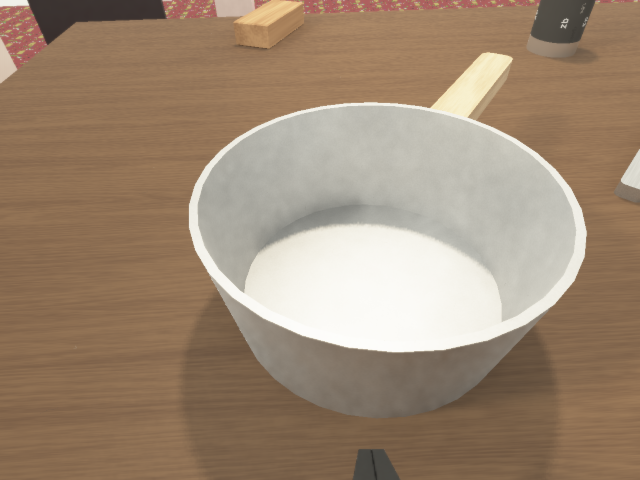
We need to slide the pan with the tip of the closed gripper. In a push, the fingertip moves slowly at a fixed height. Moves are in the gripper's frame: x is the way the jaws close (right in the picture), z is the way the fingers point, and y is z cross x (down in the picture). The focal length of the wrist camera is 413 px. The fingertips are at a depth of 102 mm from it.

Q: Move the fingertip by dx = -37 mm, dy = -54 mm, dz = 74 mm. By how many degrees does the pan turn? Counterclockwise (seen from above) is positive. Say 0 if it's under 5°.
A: -28

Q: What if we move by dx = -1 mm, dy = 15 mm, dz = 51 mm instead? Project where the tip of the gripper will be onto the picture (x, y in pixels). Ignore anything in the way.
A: (354, 410)

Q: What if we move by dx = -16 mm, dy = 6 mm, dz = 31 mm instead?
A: (311, 419)

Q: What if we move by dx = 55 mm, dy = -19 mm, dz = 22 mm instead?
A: (550, 354)
